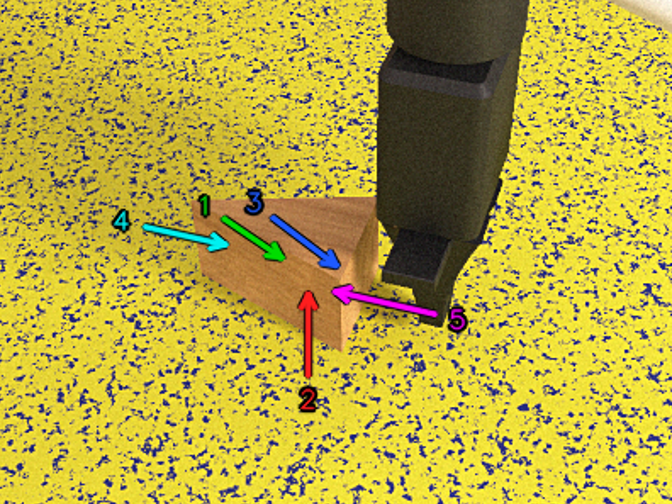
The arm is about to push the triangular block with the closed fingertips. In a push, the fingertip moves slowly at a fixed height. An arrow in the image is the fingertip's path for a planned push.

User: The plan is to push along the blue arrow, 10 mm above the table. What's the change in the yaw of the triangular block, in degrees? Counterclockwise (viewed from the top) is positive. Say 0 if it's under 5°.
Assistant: -19
